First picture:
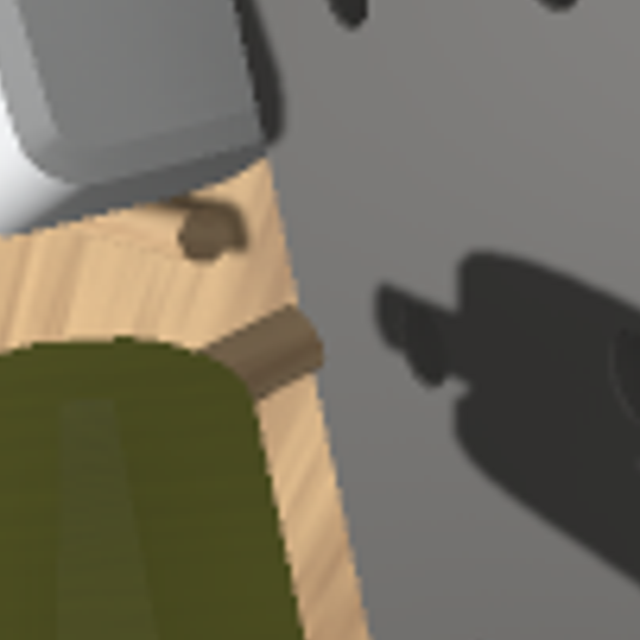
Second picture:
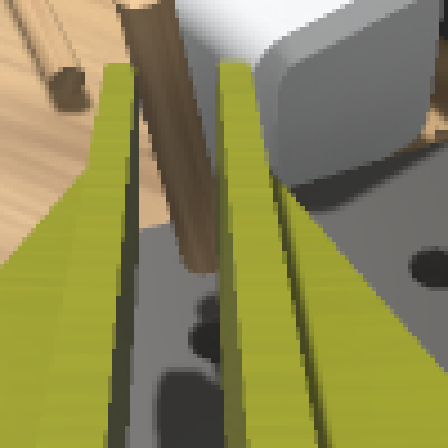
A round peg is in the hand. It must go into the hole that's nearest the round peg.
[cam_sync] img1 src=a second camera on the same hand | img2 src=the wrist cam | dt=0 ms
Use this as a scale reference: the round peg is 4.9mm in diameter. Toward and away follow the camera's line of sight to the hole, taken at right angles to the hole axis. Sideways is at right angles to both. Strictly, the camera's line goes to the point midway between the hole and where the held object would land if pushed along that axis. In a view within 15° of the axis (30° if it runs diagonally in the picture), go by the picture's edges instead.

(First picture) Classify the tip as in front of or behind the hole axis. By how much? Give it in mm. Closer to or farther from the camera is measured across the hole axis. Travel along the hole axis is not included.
behind, 6.4 mm

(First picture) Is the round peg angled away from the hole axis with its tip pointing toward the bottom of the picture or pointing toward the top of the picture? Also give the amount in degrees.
up, 10°

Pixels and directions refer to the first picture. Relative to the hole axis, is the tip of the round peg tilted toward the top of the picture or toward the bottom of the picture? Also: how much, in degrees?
up, 10°

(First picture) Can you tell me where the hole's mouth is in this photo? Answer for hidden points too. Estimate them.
(422, 347)

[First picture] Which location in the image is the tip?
(303, 336)

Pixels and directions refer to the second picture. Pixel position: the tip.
(206, 255)

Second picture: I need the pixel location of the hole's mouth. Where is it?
(218, 339)

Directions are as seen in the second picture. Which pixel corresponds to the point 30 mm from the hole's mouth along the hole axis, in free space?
(224, 109)

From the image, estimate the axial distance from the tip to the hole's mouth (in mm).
4.6 mm

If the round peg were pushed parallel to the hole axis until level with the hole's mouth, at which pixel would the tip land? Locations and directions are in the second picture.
(205, 286)

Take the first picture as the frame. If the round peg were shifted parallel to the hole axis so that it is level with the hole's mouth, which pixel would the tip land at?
(365, 316)
